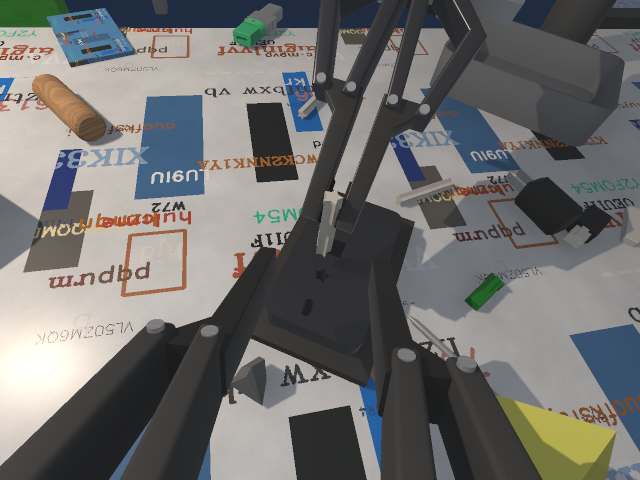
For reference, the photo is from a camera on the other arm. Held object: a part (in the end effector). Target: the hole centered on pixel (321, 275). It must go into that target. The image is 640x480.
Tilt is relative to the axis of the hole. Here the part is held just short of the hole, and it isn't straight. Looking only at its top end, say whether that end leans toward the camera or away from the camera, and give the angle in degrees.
Toward the camera, 5°
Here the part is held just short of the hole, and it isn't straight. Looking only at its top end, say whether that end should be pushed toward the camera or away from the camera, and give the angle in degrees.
Away from the camera, 5°
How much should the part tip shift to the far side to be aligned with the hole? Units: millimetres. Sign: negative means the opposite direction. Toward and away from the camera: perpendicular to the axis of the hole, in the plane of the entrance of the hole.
-10
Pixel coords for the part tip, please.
[322, 250]
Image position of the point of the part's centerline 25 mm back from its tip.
[327, 227]
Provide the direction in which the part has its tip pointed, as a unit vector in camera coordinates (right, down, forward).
[-0.07, 0.48, 0.87]
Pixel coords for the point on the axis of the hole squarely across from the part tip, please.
[323, 266]
